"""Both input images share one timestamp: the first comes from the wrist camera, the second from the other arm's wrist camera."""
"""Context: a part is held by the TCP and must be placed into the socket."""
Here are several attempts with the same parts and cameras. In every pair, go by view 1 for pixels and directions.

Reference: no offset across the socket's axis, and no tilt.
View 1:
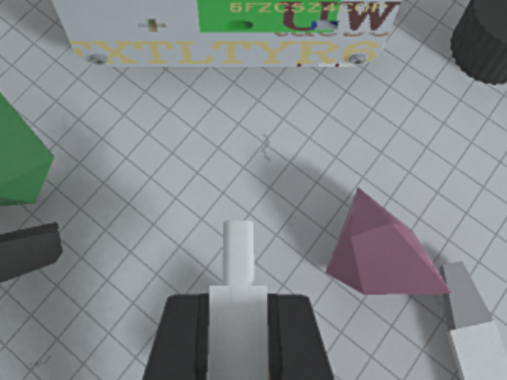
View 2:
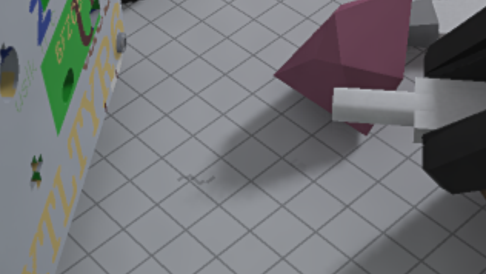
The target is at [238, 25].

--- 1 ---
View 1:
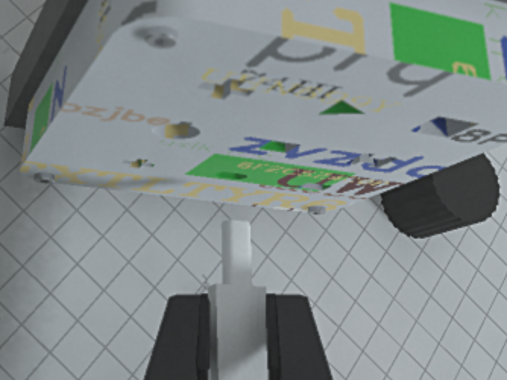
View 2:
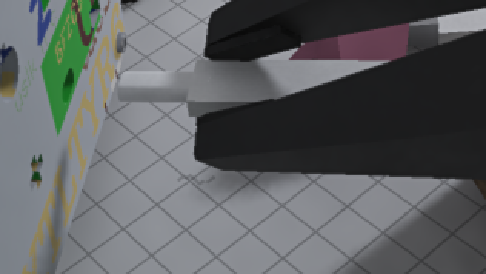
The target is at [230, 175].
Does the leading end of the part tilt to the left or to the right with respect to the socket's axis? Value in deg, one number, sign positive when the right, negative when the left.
-2.5
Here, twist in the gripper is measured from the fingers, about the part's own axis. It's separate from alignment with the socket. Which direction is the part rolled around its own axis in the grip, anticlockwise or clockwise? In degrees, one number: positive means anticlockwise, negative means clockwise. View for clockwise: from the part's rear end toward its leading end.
-28.8
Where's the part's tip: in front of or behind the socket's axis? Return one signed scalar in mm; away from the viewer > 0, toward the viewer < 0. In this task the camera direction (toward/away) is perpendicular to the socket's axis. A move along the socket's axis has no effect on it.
1.7
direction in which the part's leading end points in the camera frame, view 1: [-0.03, -0.88, 0.47]

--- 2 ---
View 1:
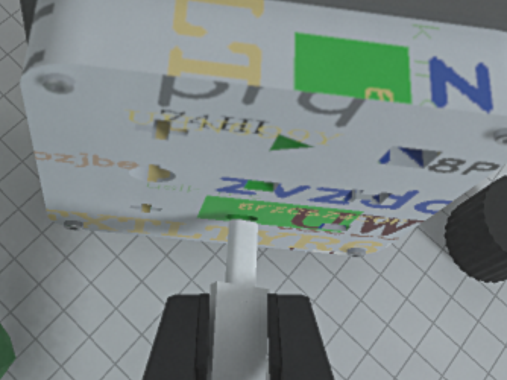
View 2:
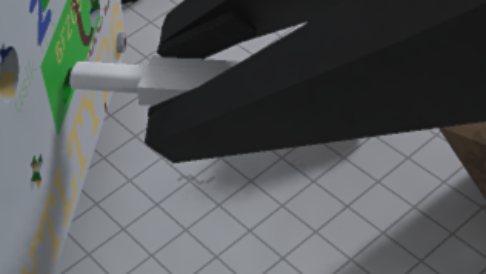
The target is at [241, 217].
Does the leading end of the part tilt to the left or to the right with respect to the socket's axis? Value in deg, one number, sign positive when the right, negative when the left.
0.0
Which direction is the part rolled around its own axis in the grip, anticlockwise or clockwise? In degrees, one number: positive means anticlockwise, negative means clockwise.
-24.9
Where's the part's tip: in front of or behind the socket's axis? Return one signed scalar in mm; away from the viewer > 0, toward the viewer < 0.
-2.6
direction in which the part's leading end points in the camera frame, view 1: [0.06, -0.87, 0.49]

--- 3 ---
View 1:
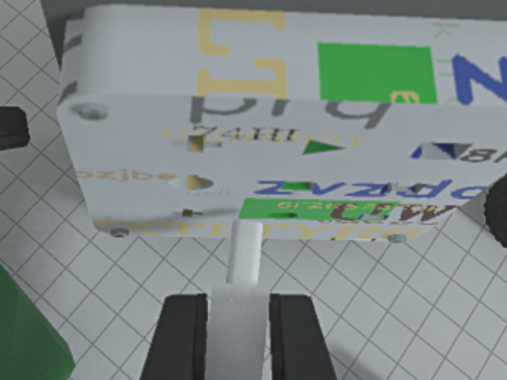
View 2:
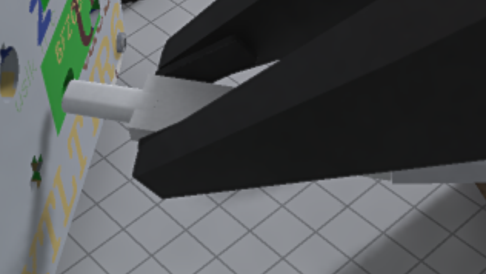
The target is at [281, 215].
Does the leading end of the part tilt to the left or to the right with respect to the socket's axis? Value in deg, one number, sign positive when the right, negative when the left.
6.0
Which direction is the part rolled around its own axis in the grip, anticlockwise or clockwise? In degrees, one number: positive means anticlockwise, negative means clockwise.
-0.7
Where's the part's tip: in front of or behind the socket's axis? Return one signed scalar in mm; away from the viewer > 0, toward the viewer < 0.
-6.4
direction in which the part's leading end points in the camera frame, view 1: [0.10, -0.88, 0.47]
